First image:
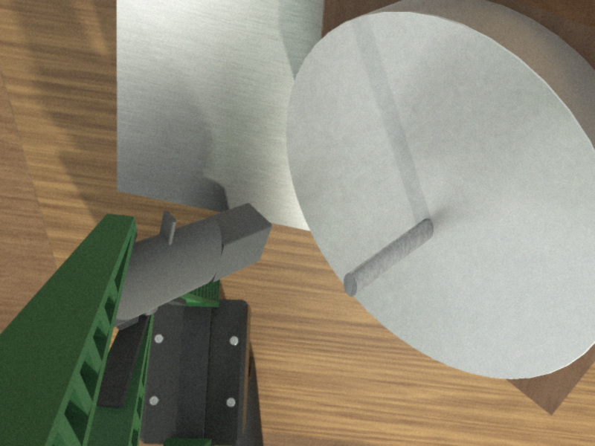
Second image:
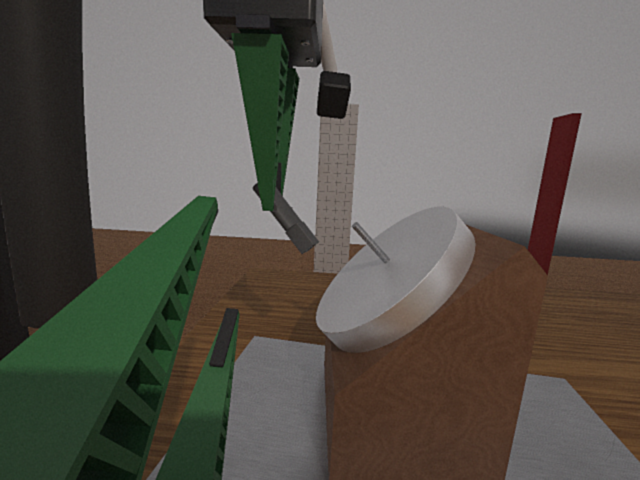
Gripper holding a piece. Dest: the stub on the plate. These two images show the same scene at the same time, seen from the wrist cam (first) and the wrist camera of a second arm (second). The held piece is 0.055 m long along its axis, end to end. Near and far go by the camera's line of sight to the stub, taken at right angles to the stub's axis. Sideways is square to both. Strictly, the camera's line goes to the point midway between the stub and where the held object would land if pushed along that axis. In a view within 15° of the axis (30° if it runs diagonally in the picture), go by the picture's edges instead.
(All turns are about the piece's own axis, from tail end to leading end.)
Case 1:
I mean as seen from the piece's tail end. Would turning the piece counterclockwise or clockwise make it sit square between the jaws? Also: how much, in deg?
counterclockwise, 3.6°
